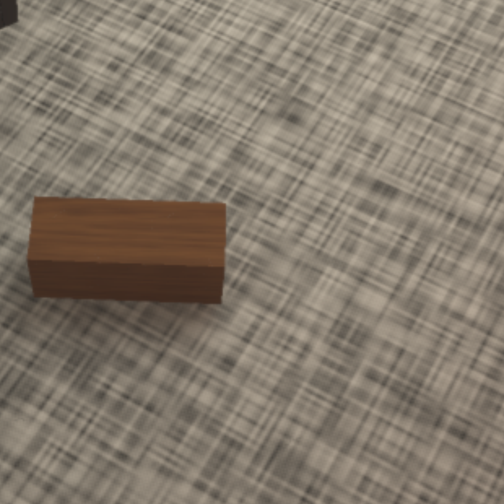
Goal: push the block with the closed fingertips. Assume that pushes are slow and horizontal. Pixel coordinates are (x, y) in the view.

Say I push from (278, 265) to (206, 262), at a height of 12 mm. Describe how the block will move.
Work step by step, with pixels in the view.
In the view, it goes mostly left.
The center of mass is at (128, 250). Projected to the push's height, it's at (129, 260).
The push's line passes through the center of mass.
Pushing left, through the center of mass, slides it with almost no turn.
Answer: It slides along with almost no turn.
